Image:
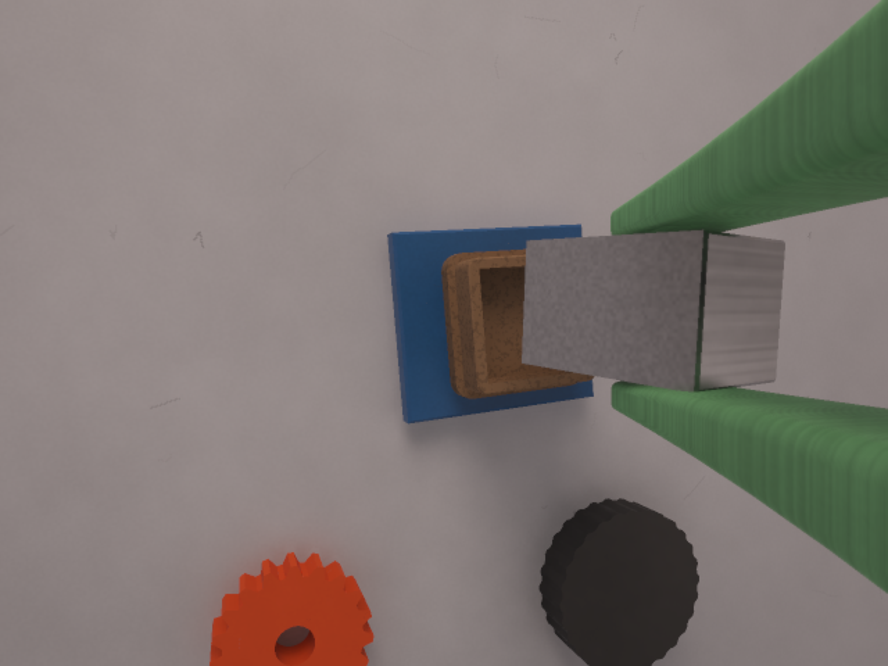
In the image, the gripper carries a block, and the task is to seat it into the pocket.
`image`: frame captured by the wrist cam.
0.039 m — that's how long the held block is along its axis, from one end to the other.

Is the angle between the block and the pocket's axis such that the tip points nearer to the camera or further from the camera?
Nearer

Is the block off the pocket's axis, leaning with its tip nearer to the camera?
Yes

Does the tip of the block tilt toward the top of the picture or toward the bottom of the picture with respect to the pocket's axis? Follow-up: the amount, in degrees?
Up, 4.0°

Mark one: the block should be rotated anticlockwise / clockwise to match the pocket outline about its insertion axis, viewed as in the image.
anticlockwise

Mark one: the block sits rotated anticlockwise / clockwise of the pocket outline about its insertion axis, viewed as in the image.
clockwise

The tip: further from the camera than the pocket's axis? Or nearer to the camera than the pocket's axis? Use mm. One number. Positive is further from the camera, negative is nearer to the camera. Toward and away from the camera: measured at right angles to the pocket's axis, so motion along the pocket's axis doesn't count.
0.5

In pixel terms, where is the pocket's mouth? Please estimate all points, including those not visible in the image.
(535, 321)

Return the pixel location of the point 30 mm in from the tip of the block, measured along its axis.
(692, 309)

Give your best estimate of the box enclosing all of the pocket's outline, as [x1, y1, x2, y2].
[479, 262, 587, 383]

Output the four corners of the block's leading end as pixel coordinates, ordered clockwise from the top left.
(526, 243), (603, 250), (598, 354), (521, 359)

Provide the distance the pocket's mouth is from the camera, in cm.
14.4 cm

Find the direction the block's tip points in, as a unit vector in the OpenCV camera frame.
[-0.58, -0.08, 0.81]

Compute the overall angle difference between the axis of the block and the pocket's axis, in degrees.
17.2°
